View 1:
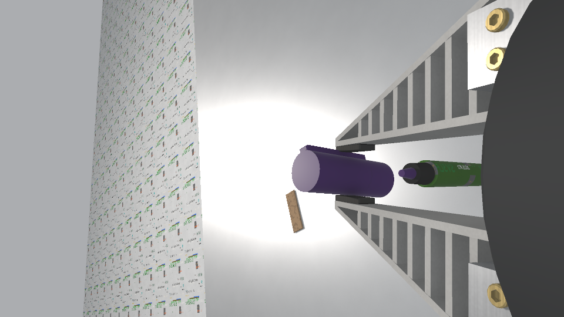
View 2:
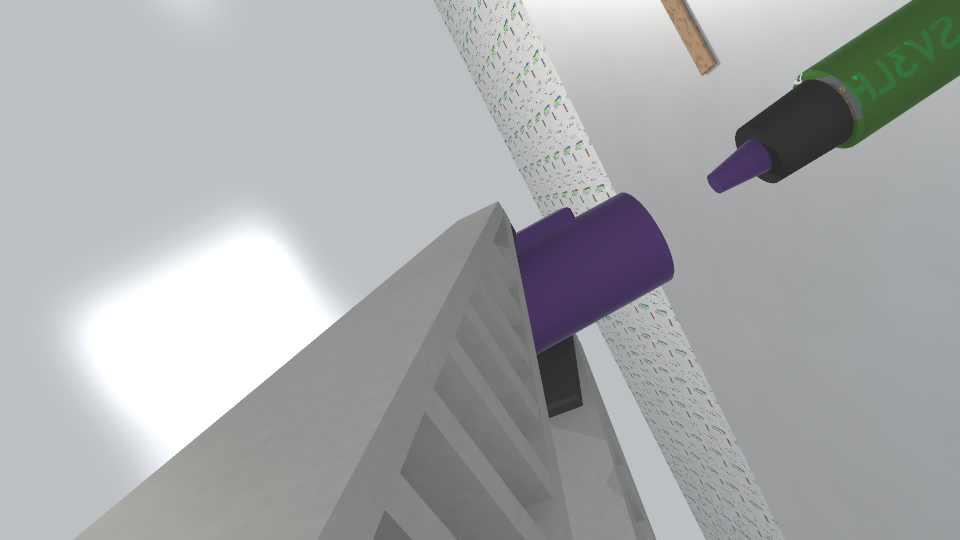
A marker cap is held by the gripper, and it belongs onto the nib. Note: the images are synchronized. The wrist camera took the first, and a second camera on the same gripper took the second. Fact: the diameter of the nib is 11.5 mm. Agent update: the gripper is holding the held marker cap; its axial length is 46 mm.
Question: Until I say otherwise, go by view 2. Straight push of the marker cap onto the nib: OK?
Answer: No. Swing the marker cap's rear end 5° toward the bottom of the picture, pivoting on its leading end. Move the marker cap 0.8 mm toward the top of the picture and 5.0 mm nearer to the camera. Then slide it straight on.
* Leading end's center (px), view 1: [379, 179]
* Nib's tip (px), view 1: [401, 173]
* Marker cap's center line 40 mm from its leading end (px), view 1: [316, 172]
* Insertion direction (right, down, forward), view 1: [0.77, 0.04, 0.64]
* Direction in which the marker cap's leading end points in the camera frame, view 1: [0.78, 0.11, 0.61]
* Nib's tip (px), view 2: [714, 184]
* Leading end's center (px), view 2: [645, 236]
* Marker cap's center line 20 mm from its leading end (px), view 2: [538, 295]
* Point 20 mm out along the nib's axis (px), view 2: [608, 254]
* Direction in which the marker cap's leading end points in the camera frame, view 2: [0.88, -0.48, 0.04]
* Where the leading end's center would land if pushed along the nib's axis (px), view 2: [706, 195]
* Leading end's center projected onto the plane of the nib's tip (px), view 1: [394, 179]
